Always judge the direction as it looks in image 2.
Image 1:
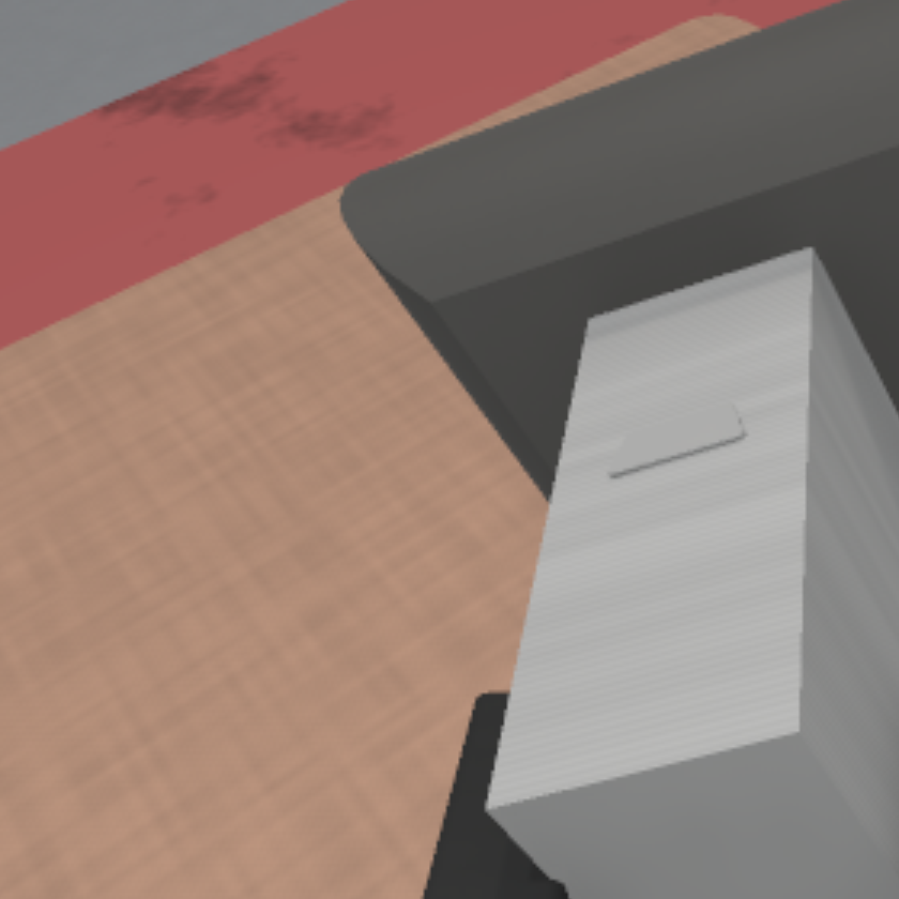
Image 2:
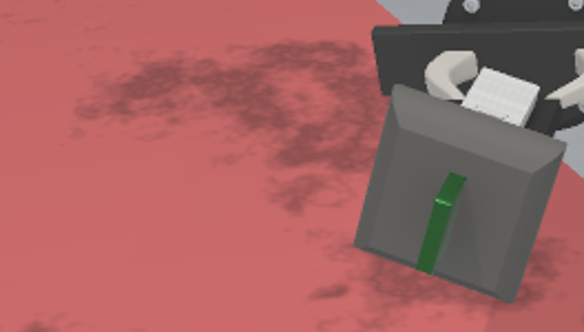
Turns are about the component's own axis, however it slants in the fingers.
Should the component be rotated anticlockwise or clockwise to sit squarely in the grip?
Anticlockwise

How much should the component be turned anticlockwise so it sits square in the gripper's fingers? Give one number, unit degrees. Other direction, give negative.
21.4

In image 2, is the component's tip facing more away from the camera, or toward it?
Toward
